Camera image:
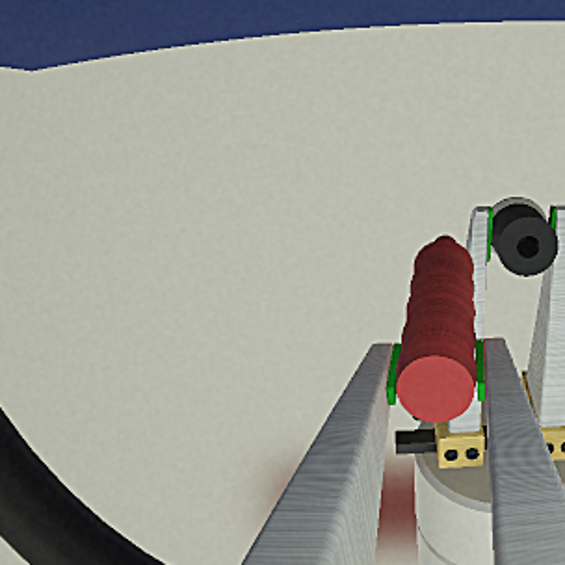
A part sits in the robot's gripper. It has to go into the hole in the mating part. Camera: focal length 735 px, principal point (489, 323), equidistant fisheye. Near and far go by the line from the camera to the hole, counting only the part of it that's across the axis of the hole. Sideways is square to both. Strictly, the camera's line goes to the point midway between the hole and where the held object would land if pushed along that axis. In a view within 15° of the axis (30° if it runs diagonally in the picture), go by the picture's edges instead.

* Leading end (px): (445, 246)
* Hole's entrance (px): (528, 247)
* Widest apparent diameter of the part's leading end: 24 px
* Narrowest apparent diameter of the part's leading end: 22 px
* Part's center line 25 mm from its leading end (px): (443, 278)
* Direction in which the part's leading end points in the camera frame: [-0.03, -0.44, 0.90]
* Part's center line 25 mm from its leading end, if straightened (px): (454, 272)
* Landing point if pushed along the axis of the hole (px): (442, 236)
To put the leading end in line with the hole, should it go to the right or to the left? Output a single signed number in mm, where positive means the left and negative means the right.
-22.2
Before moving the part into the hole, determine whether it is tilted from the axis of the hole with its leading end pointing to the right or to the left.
Right
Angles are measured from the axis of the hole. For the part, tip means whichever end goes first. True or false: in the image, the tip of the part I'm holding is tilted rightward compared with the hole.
True
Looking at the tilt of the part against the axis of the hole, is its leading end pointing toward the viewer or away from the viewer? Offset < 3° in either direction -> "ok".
ok
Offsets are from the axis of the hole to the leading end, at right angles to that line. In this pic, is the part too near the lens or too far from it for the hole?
Too near
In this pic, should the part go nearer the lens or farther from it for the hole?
Farther
